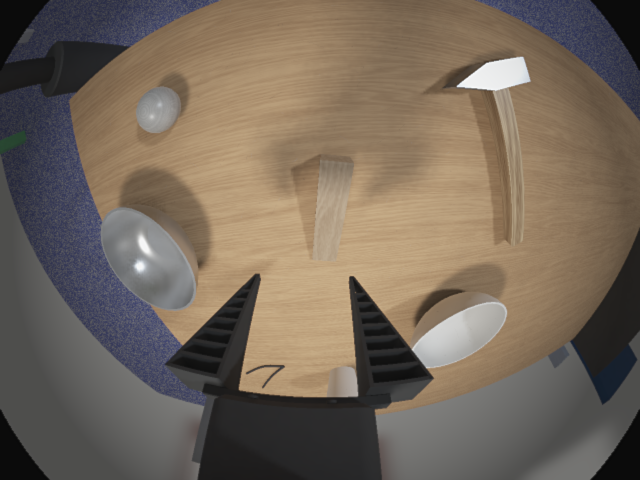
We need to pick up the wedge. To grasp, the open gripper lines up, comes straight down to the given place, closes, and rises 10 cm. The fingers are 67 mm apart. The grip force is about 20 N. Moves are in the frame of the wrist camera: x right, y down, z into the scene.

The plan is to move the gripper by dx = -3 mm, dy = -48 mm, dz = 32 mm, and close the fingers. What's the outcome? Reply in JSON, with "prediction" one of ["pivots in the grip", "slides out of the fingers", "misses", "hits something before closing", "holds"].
{"prediction": "misses"}

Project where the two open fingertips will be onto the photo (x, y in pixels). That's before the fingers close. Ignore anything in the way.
(266, 217) and (341, 218)

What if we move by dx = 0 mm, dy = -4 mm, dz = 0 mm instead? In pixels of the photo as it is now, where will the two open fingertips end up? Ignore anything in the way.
(260, 271) and (349, 274)

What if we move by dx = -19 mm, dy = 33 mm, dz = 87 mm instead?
(264, 292) and (322, 294)

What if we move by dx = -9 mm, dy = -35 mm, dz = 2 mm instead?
(249, 231) and (337, 232)

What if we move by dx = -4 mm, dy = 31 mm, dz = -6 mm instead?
(254, 317) and (343, 320)
